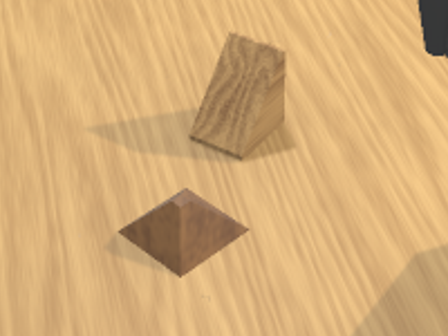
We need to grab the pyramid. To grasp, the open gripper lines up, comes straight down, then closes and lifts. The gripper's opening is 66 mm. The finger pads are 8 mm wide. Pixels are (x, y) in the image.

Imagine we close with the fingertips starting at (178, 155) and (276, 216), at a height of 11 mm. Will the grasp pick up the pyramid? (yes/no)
no
